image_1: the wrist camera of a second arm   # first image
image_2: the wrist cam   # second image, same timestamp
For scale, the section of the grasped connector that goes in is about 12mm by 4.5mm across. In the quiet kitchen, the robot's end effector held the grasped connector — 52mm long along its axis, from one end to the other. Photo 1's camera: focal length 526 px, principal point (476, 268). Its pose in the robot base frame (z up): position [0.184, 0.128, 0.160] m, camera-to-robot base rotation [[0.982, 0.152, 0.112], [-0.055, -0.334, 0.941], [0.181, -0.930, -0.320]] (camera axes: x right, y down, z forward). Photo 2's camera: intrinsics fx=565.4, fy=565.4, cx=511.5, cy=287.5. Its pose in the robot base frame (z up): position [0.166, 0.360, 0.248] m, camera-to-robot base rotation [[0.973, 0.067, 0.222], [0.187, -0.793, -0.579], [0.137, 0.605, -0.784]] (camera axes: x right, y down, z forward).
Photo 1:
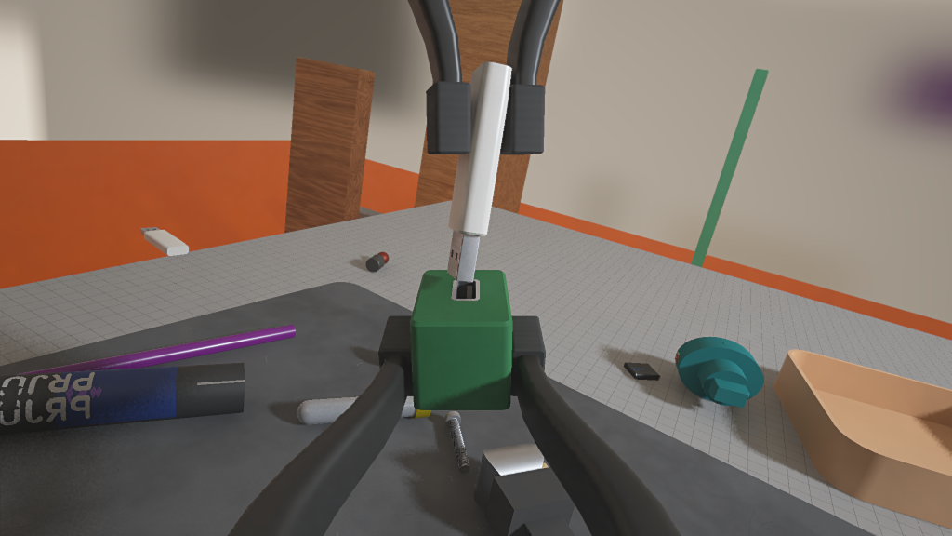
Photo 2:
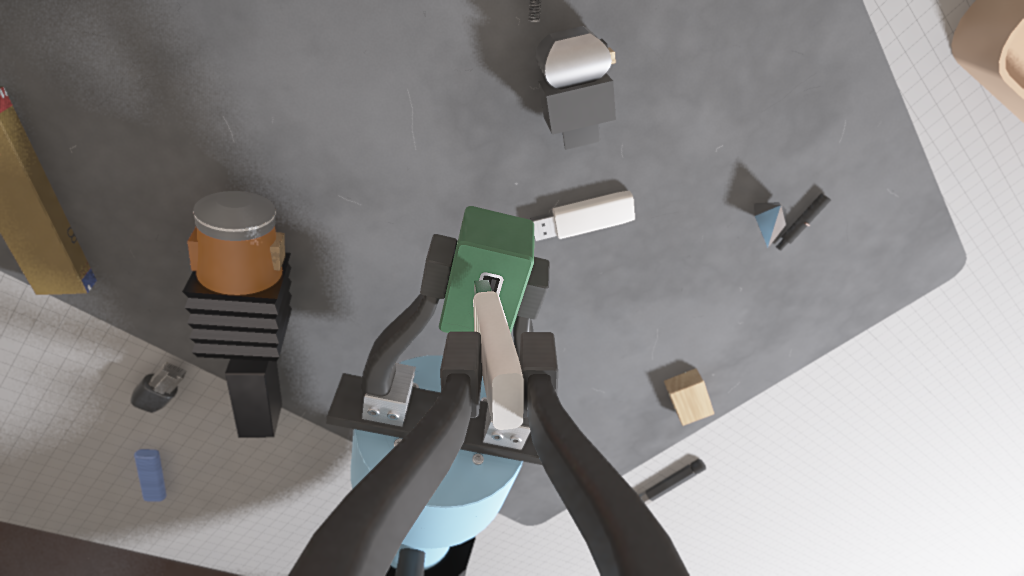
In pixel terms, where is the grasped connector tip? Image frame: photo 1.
(459, 277)

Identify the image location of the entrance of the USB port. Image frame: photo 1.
(466, 289)

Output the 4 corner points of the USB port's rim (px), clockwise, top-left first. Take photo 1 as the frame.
(457, 280), (475, 280), (475, 298), (455, 298)

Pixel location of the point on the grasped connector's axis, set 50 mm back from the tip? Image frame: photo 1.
(489, 79)

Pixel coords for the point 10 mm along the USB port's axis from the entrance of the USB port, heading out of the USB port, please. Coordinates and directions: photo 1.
(465, 253)

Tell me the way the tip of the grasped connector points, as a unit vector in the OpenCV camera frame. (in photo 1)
[-0.15, 0.98, 0.13]

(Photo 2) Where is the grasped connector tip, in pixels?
(481, 297)

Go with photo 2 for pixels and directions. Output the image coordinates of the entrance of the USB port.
(487, 292)

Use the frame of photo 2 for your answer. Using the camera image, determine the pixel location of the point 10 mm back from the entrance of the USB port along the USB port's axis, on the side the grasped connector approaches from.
(485, 312)

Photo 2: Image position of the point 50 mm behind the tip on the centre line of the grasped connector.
(506, 396)

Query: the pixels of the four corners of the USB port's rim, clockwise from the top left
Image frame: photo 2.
(484, 274), (500, 278), (491, 309), (475, 306)

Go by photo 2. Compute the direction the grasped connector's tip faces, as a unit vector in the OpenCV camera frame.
[-0.16, -0.43, 0.89]

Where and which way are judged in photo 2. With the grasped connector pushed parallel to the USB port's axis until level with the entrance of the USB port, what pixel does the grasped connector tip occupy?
(482, 291)

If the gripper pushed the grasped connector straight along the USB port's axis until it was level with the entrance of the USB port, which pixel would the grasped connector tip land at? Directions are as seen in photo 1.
(459, 289)

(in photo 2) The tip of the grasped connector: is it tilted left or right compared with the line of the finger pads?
Left

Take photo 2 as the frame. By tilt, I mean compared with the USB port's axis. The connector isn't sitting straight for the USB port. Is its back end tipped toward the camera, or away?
Toward

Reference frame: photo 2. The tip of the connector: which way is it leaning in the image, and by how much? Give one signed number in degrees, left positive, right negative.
10°

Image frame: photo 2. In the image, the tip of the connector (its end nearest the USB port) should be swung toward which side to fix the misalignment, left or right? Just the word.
right

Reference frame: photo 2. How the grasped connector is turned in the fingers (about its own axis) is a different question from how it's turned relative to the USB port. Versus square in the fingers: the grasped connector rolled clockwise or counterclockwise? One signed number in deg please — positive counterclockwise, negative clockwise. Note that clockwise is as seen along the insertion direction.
0

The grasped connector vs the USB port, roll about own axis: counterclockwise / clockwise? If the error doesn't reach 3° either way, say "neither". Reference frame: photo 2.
Counterclockwise
